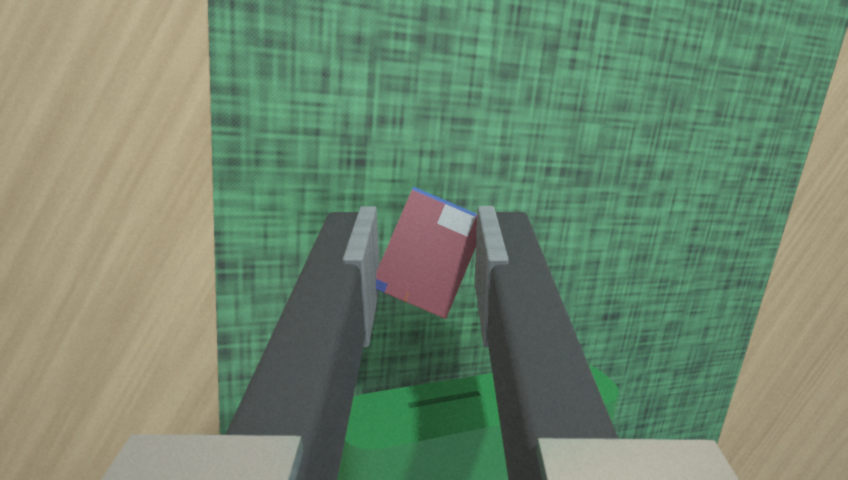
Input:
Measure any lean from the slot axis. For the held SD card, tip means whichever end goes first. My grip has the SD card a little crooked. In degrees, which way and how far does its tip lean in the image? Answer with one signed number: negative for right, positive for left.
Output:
20°
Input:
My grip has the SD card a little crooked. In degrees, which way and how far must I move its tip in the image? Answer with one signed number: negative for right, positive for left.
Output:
-20°
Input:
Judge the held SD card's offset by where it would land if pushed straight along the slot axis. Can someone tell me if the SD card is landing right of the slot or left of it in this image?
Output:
It's landing left of it.
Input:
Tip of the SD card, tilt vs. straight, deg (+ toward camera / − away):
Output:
25°
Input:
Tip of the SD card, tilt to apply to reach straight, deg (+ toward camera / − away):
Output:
-25°
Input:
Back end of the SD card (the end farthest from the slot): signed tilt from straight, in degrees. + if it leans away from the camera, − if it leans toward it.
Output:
25°
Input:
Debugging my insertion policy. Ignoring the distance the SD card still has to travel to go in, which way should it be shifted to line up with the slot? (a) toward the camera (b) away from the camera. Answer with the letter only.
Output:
b
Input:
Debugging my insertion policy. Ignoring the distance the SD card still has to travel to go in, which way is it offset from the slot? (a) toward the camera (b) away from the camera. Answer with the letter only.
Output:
a
